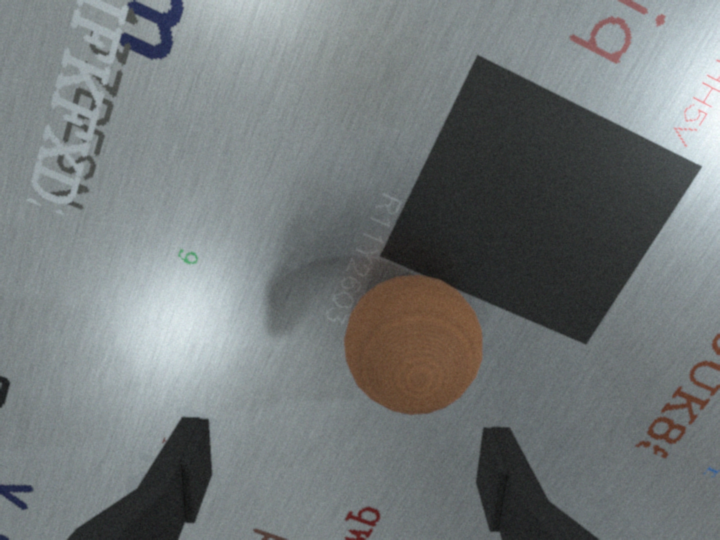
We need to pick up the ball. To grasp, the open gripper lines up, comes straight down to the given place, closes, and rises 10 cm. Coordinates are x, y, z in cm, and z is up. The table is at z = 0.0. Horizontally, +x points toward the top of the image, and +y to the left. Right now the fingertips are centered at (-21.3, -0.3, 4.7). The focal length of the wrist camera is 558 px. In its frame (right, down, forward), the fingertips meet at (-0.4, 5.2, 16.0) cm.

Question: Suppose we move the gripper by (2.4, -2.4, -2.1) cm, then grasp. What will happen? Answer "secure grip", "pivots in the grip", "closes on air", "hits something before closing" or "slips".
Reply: secure grip

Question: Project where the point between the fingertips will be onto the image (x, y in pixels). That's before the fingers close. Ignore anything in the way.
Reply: (424, 342)
